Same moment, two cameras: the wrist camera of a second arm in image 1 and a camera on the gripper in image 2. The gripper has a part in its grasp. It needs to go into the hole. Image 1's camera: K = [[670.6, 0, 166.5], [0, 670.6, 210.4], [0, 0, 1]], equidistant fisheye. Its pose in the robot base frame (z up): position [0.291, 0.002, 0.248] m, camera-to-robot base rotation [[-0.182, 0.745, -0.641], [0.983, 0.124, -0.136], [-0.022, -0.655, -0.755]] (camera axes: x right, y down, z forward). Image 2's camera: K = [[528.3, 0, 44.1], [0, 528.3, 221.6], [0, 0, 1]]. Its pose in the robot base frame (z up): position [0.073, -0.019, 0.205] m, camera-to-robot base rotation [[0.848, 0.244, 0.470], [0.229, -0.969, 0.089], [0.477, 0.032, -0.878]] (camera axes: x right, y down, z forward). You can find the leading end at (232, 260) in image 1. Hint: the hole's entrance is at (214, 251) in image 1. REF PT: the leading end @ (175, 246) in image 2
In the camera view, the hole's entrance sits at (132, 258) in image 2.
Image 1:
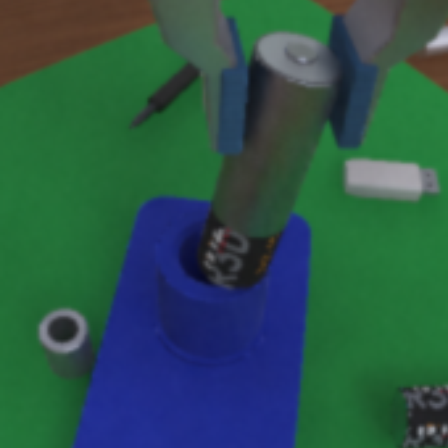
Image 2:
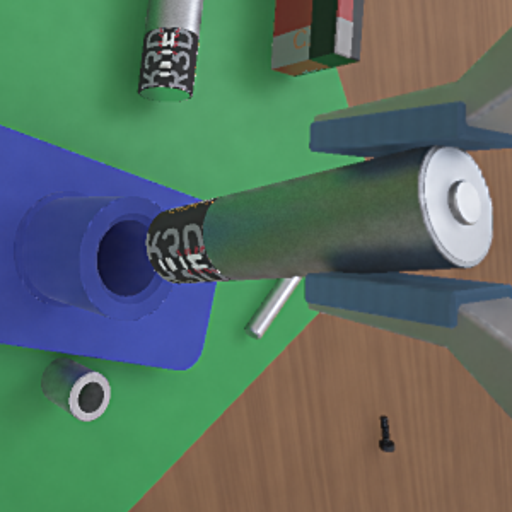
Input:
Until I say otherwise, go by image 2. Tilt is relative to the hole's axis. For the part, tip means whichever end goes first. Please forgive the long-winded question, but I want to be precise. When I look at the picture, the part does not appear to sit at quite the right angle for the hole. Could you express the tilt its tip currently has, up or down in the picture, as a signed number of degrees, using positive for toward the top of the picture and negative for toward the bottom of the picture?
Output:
-9°

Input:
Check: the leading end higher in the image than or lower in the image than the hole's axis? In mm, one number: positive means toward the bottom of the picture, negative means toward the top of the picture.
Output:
-5

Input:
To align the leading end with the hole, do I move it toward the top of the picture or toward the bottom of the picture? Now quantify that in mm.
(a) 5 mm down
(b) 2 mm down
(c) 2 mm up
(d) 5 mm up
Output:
a

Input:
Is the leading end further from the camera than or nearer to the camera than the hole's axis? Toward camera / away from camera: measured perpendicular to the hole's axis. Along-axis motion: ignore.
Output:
Further

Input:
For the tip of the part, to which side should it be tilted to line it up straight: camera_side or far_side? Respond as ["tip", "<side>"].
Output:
["tip", "camera_side"]

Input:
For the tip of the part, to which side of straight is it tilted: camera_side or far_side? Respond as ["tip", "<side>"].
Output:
["tip", "far_side"]
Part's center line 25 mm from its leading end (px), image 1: (253, 199)
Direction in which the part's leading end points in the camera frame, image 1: [-0.15, 0.69, 0.71]
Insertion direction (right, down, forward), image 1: [0.02, 0.65, 0.76]
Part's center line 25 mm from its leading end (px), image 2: (245, 235)
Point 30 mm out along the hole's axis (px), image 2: (213, 270)
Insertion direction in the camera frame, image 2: [-0.48, -0.03, 0.88]
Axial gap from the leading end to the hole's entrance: 7 mm
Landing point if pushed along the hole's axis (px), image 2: (158, 244)
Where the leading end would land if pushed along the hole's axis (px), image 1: (231, 275)

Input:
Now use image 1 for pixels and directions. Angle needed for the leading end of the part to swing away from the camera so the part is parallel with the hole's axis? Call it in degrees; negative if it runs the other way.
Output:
4

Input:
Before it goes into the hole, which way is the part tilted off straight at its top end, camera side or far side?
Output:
Far side
